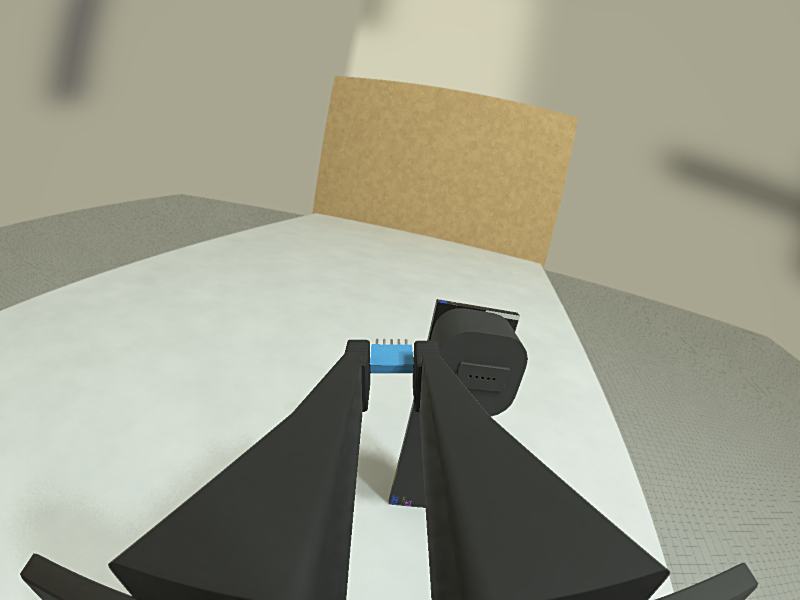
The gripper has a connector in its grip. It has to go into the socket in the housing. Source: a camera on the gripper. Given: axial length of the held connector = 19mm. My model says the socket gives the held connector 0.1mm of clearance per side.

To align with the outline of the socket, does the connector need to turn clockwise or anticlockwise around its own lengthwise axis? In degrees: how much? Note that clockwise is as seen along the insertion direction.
Clockwise, 9°
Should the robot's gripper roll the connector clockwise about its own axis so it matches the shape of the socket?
Yes
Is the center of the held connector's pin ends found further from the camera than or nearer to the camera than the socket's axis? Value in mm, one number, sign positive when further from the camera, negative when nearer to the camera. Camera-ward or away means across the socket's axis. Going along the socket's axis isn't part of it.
-29.1
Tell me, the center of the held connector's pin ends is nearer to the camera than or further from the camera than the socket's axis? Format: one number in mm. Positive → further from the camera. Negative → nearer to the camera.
-29.1
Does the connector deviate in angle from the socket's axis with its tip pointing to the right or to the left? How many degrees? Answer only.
0°
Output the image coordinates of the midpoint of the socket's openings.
(482, 378)
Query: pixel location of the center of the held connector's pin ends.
(391, 339)
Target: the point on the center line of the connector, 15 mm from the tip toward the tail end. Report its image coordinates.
(391, 362)
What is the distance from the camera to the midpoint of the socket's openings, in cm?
16.1 cm
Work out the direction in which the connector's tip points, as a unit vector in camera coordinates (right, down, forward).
[-0.02, -0.39, 0.92]
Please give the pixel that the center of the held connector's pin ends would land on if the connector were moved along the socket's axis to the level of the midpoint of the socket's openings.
(391, 330)
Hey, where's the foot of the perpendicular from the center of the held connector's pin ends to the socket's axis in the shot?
(486, 389)
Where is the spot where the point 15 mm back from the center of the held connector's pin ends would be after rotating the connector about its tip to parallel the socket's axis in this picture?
(391, 360)
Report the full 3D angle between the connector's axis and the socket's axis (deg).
3°
